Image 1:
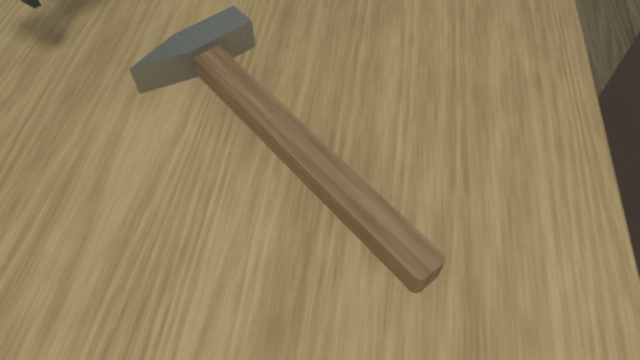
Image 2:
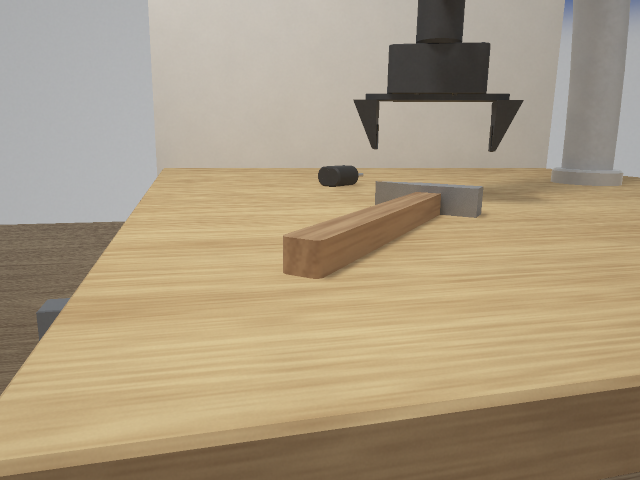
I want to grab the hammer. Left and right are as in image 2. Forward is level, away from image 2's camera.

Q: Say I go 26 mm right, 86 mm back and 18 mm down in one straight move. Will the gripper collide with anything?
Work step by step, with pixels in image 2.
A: Path of the gripper's tip: [432, 150] to [486, 177]
Height above the table: 48 mm to 29 mm
Nothing is in the way.
Answer: No
